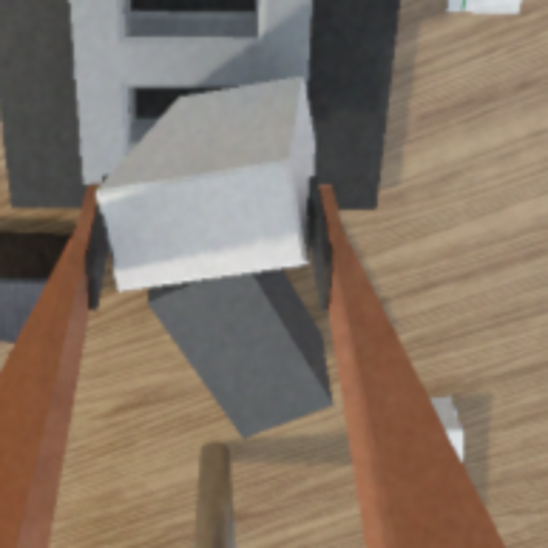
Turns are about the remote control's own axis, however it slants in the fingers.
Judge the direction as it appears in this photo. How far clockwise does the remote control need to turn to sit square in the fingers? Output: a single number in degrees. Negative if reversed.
12

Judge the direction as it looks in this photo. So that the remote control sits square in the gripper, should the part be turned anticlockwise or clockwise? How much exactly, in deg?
Clockwise, 12°

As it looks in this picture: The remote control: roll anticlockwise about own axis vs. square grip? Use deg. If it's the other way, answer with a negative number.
12
